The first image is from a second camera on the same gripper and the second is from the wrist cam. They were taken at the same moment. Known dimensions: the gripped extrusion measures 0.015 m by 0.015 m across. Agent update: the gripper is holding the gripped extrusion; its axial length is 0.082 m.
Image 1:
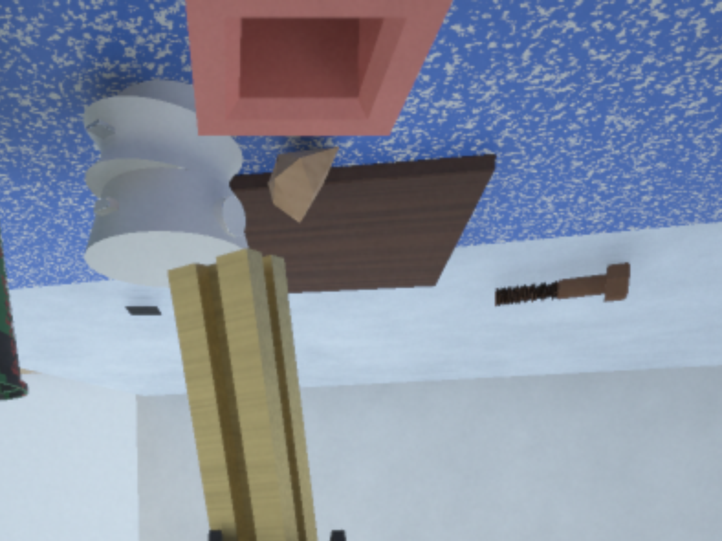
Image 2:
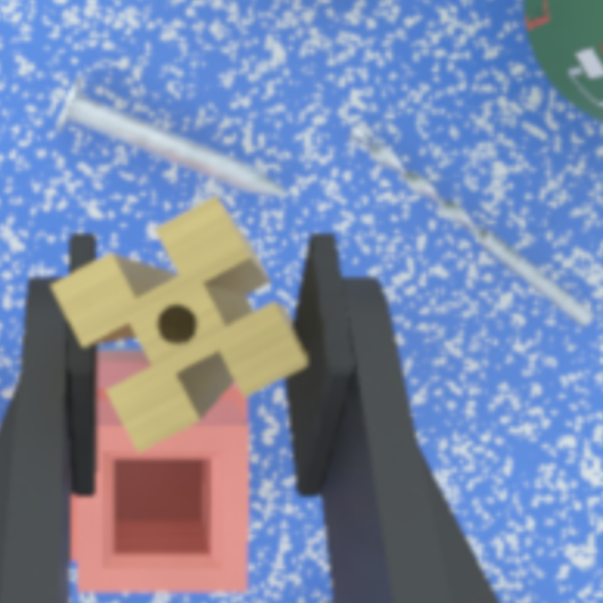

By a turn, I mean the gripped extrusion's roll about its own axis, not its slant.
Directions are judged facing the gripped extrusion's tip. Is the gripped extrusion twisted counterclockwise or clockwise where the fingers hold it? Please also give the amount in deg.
28 degrees clockwise
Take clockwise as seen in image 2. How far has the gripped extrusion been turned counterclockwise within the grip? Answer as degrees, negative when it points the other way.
+28
